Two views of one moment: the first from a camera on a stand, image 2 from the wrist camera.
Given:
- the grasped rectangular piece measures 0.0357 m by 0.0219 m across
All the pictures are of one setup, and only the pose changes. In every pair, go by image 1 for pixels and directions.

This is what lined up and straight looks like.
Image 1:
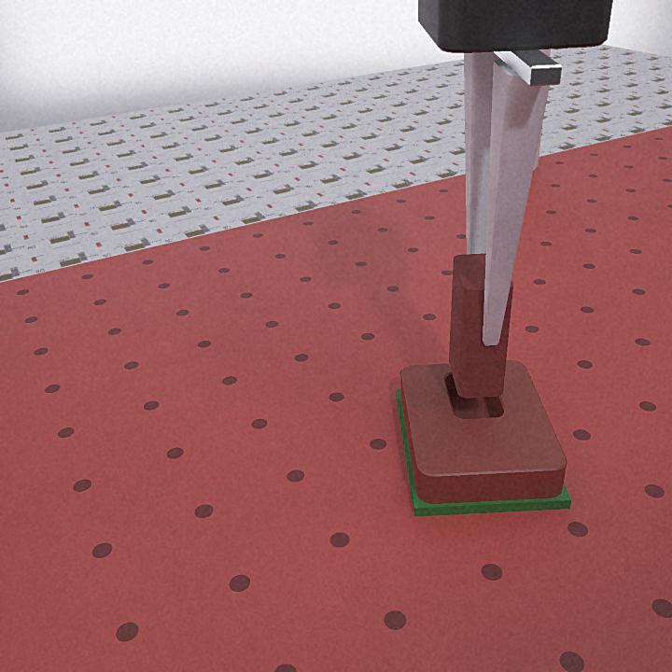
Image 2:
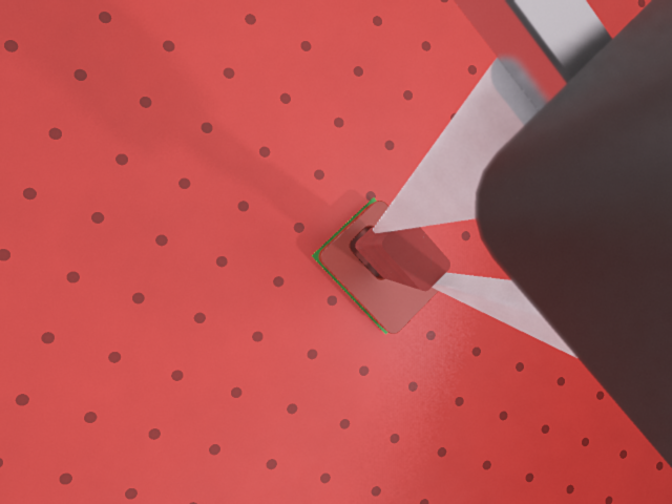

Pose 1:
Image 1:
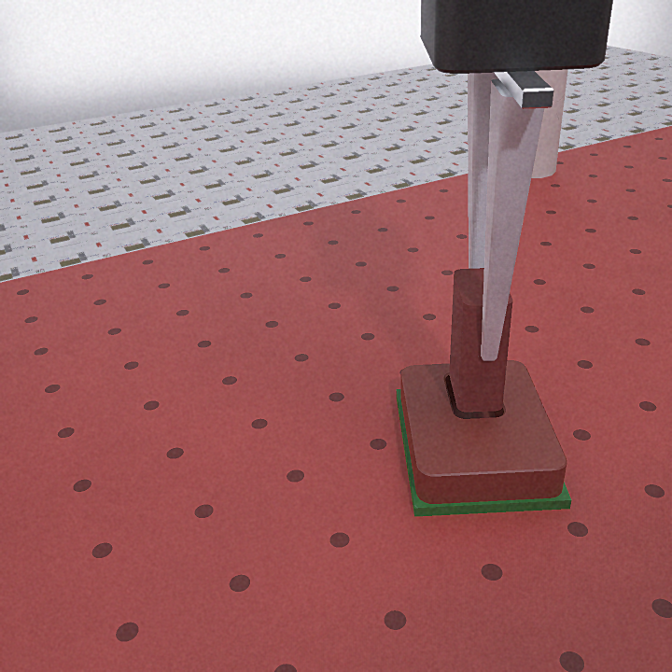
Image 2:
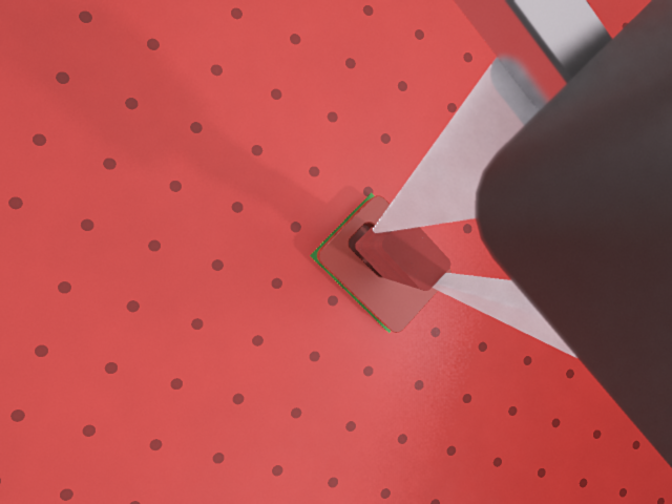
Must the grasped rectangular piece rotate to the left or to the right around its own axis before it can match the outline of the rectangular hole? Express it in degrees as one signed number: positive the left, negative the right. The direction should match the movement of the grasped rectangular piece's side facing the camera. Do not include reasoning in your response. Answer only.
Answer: -1

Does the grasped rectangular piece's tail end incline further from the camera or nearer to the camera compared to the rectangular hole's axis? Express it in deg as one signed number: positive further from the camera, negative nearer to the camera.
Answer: 0

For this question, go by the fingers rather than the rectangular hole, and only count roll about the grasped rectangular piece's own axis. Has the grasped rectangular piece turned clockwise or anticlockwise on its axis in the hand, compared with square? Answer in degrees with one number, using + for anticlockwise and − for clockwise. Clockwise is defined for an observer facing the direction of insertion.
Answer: 1

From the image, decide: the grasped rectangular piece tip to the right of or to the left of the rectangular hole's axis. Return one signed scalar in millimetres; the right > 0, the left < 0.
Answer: 0.5

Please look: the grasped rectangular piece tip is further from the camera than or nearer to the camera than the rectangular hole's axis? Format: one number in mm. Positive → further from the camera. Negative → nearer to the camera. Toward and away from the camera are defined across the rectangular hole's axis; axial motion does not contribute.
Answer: -3.0

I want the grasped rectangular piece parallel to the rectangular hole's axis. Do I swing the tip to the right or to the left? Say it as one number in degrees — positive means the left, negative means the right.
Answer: 0

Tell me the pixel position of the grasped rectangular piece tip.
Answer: x=474, y=389

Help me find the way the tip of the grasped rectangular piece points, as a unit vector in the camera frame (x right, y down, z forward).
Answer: [0.04, 0.85, 0.53]

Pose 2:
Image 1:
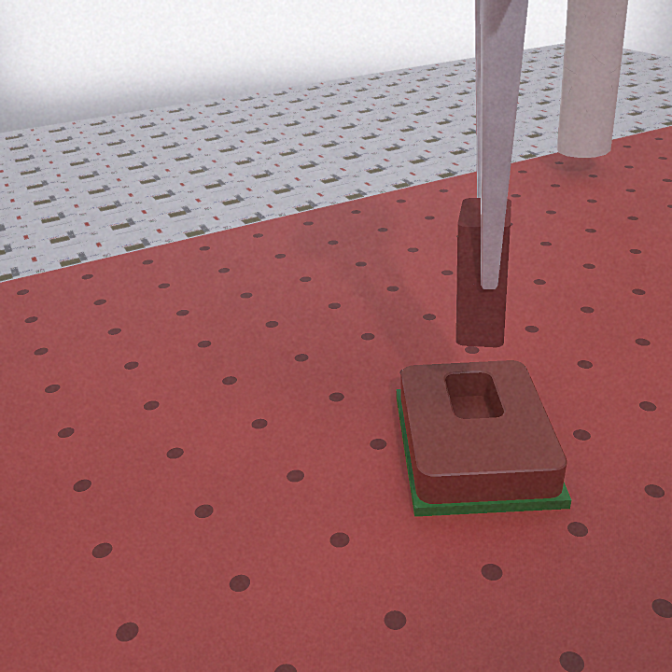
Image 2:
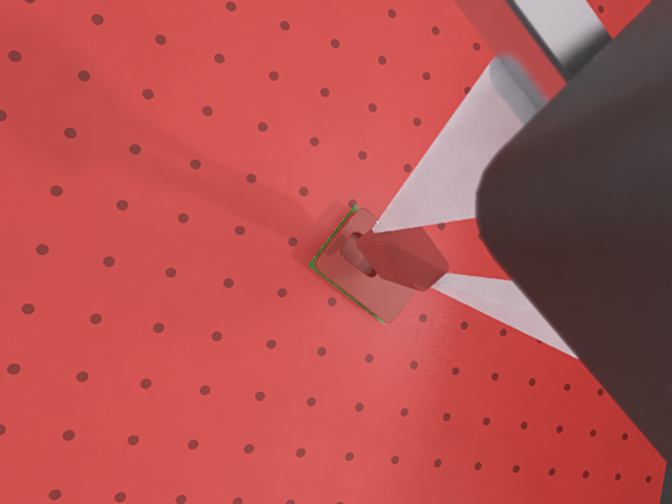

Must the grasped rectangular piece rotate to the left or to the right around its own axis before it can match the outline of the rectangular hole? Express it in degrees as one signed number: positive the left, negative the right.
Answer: -14

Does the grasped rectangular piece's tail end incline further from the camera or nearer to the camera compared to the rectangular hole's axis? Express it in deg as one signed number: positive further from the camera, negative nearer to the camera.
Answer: 2

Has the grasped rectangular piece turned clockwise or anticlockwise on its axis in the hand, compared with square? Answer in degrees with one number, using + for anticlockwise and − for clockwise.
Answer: -5

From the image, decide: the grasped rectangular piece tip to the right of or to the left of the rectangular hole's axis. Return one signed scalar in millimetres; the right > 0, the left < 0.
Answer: 1.3

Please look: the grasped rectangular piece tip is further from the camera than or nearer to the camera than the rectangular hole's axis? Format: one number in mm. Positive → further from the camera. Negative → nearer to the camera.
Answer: 1.8

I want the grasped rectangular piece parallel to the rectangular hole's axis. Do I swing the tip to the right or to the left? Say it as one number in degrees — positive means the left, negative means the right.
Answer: 2

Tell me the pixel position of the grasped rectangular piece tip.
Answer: x=481, y=327

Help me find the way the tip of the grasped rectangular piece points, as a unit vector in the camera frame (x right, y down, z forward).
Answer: [0.07, 0.86, 0.50]

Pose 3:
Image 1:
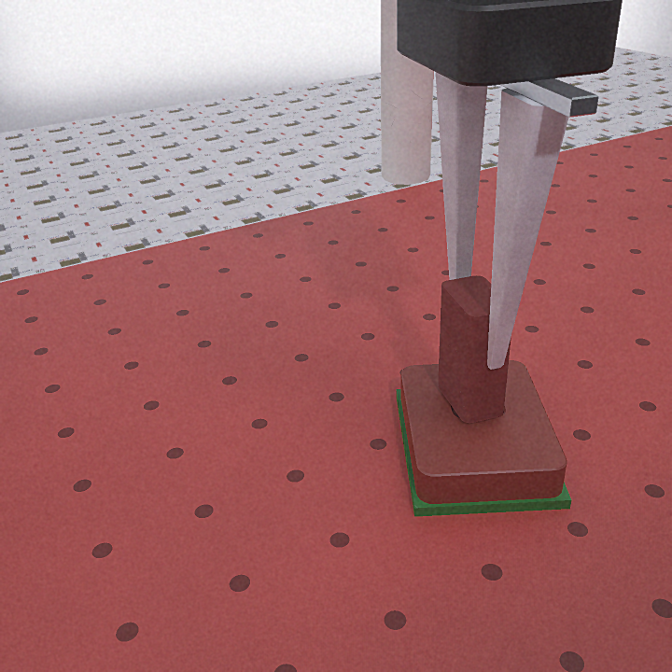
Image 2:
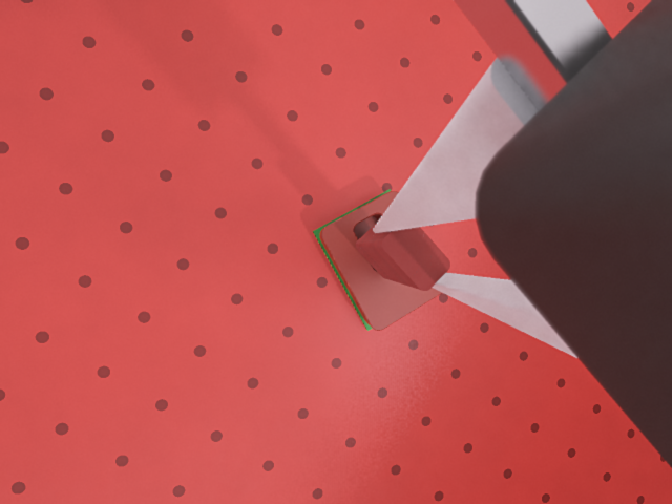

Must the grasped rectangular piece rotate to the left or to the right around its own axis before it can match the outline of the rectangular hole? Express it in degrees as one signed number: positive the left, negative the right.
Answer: 15

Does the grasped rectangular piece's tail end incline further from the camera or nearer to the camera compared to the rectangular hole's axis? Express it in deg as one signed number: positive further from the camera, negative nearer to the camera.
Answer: 0

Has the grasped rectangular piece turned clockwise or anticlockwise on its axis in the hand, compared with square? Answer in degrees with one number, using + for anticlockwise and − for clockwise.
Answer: 0

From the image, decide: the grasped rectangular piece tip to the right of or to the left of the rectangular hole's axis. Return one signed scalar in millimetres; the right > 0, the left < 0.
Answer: -1.8

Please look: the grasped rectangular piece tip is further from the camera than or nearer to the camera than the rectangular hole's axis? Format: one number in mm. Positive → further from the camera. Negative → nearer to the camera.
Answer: -7.5

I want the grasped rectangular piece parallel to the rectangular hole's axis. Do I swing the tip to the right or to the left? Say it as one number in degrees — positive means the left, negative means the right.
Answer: 0

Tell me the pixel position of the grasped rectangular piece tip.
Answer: x=469, y=398

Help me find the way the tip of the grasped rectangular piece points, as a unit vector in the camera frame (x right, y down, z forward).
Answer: [0.04, 0.85, 0.53]

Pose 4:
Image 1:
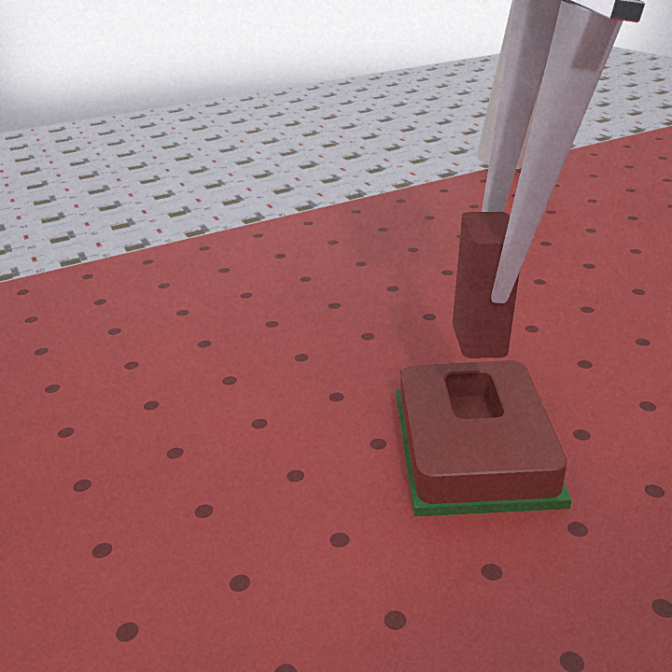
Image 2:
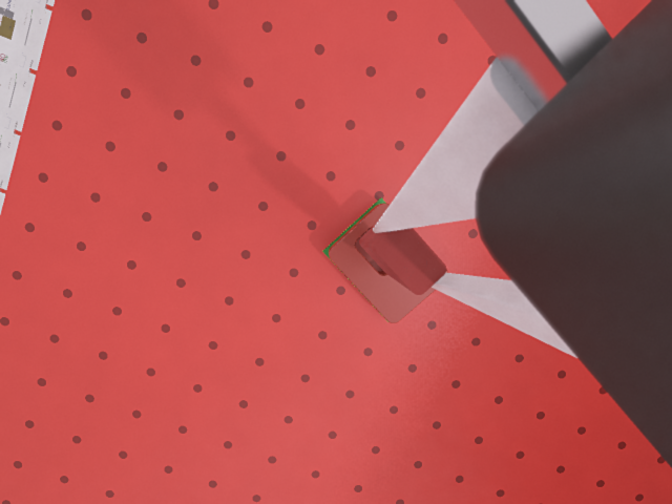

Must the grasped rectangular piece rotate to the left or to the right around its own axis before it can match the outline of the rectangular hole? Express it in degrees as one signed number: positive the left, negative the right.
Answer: 0

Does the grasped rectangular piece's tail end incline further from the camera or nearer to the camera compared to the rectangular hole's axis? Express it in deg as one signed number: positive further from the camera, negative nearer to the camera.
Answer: 1

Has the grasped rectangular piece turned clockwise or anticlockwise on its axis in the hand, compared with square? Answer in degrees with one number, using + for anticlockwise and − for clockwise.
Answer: 0

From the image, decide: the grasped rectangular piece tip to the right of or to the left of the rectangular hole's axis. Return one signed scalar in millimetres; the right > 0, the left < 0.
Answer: 0.8

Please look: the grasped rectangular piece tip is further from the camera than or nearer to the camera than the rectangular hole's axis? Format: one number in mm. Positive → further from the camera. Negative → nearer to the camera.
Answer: 5.4

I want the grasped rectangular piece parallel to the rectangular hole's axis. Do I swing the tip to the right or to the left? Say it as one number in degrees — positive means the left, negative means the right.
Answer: -2

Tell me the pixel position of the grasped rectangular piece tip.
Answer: x=479, y=337

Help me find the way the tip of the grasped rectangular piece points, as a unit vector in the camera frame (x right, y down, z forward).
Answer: [0.00, 0.85, 0.53]
